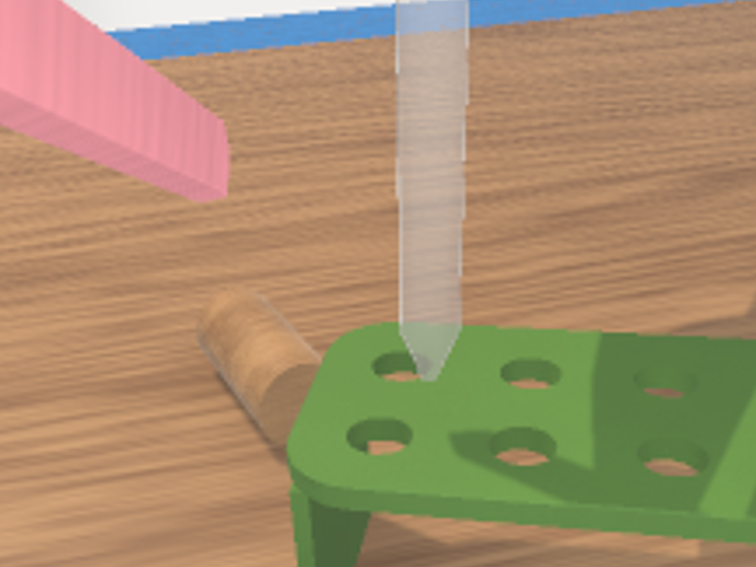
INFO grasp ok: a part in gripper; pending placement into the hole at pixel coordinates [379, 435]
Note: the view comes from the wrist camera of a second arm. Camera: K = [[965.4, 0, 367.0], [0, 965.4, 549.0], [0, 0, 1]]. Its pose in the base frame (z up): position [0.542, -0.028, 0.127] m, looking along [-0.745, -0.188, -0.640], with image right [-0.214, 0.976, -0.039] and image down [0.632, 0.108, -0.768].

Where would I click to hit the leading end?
(429, 377)

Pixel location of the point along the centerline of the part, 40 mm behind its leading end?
(431, 101)

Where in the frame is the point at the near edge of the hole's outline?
(379, 454)

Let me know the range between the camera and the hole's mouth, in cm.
15.3 cm

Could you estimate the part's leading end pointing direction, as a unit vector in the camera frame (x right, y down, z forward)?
[0.03, 0.76, 0.65]

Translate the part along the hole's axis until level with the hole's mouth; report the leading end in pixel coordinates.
(429, 425)

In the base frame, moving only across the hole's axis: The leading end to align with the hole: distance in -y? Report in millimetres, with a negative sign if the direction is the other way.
7.2

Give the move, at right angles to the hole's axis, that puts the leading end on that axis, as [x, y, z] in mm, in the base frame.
[4.0, -7.2, 0.0]

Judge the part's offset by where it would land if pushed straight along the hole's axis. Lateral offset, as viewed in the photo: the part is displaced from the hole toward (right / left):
Right

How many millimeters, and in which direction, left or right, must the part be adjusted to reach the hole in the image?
7.9 mm, left

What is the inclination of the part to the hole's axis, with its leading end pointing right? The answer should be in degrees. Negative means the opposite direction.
0

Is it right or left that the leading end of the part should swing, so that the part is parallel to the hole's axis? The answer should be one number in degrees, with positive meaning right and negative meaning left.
0

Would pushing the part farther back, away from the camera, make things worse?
Yes

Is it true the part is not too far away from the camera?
No

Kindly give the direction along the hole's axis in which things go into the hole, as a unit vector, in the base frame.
[0.00, 0.00, -1.00]

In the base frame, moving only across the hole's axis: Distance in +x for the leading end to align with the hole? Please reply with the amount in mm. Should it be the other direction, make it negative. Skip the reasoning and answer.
4.0

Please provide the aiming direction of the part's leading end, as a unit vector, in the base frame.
[-0.02, -0.01, -1.00]
